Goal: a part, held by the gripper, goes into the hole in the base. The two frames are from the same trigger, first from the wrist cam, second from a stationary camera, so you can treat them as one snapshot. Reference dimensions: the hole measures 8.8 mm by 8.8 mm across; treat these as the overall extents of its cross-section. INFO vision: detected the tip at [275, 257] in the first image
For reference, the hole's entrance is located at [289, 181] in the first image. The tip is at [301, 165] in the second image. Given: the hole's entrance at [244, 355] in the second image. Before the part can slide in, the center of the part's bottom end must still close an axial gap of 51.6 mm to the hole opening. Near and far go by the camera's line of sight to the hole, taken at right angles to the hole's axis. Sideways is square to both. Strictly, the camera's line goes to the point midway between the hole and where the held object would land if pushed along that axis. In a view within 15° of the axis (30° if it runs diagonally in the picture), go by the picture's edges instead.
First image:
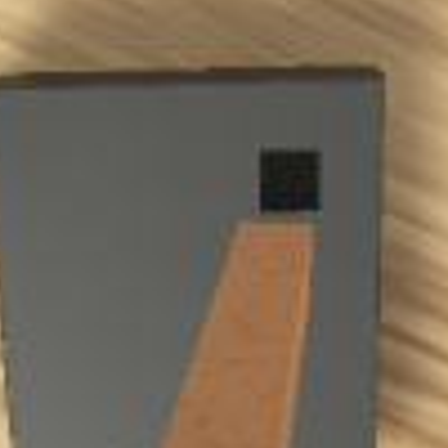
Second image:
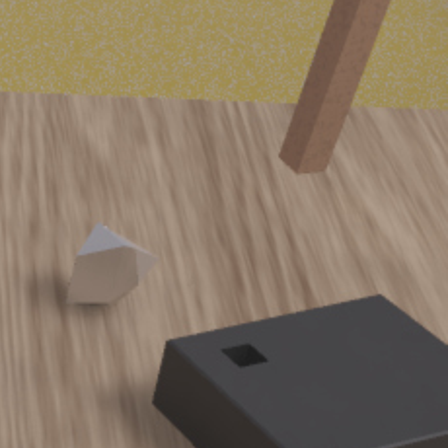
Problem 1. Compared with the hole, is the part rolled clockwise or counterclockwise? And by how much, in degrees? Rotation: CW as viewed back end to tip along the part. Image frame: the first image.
1° clockwise
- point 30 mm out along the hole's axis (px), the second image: [273, 246]
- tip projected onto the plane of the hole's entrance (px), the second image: [248, 360]
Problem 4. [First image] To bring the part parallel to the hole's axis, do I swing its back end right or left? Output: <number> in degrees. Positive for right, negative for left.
4
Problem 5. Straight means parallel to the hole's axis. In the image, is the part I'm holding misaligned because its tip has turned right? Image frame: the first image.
Yes
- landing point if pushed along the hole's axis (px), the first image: [274, 178]
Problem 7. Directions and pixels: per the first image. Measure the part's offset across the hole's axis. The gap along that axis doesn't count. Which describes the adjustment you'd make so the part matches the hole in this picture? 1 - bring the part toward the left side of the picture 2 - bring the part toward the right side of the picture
2
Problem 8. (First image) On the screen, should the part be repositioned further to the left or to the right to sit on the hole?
It should be repositioned further to the right.
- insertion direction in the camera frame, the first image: [0.04, -0.40, 0.91]
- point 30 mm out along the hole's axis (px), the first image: [292, 222]
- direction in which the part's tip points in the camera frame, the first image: [0.10, -0.45, 0.89]
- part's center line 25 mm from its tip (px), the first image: [258, 330]
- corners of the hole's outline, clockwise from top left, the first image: [259, 151], [320, 149], [319, 211], [259, 212]
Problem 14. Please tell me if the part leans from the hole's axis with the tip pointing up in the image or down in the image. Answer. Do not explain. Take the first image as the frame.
up
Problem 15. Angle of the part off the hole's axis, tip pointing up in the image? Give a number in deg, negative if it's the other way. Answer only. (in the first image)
3
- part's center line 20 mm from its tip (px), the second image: [332, 80]
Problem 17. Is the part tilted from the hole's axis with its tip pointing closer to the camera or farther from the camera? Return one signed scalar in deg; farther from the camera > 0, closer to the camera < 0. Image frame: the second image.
1
